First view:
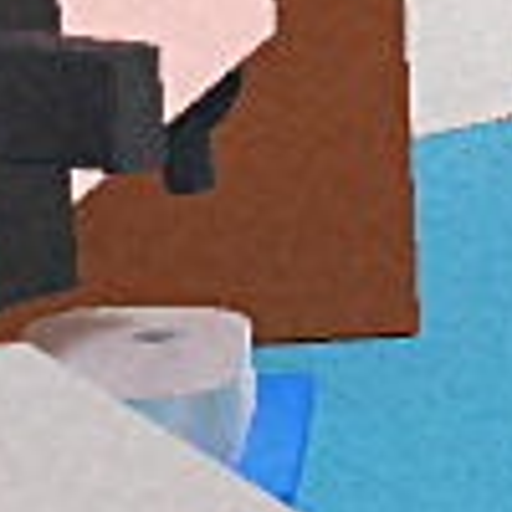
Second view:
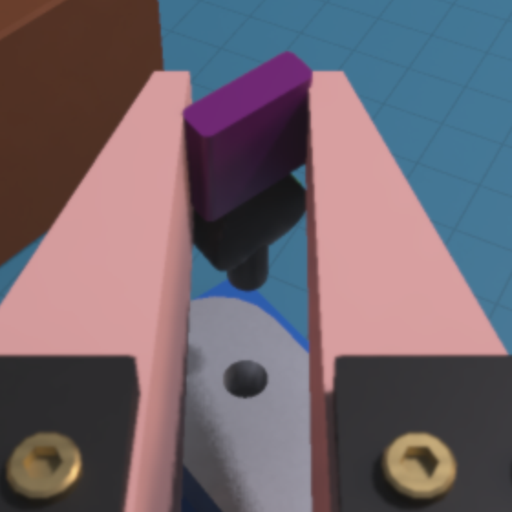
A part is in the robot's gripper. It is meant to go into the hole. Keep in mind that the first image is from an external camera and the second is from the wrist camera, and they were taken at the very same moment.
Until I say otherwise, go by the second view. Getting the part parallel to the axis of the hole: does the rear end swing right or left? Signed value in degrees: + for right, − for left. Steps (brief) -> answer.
Tip at (247, 274)
30 mm back along its center line: (248, 99)
If it were straight, that would be at (242, 66)
The difference has a component of 5.0 px right
At about 10.77 px/mm, that's 5.0 / 10.77 = 0.5 mm
Its rear end leans asin(0.5 / 30) = 1° that way, so its tip points left
=> -1

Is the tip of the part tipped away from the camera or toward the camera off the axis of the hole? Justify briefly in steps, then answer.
If it were straight, the part would be seen about 40° from end-on
It's seen about 32° from end-on
Its rear end leans 40 - 32 = 8° toward the camera, so its tip points away from the camera
=> away

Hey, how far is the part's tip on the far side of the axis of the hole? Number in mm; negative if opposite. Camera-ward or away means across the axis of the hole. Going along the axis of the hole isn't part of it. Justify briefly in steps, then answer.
The second view: tip at (247, 274), hole at (245, 378)
The first view: tip at (190, 186), hole at (155, 336)
Let g be the gap along the axis, d the offset away from the second view's camera, and s the offset to the right in the second view
s ≈ 0.5 mm
In the second view it looks 11.3 mm out along the axis: 0.58 g + 0.82 d = 11.3
In the first view it looks 13.0 mm out along the axis: 0.98 g + 0.15 d - 0.13 s = 13.0
Solving: g = 12.6 mm, d = 4.9 mm
=> 4.9
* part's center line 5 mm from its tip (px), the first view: (182, 131)
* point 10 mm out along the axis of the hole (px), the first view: (150, 223)
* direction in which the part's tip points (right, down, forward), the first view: [0.15, 0.97, 0.21]
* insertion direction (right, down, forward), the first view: [0.06, 0.99, 0.10]
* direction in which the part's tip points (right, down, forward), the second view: [-0.02, 0.64, 0.77]
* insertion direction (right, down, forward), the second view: [0.00, 0.74, 0.67]
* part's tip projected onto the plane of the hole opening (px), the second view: (249, 343)
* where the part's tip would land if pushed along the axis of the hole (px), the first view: (196, 326)

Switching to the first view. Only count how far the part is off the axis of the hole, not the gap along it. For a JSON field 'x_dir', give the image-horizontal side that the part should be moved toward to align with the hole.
left

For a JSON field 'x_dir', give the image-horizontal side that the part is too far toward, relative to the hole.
right

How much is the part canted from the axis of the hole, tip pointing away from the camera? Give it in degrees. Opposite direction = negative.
7
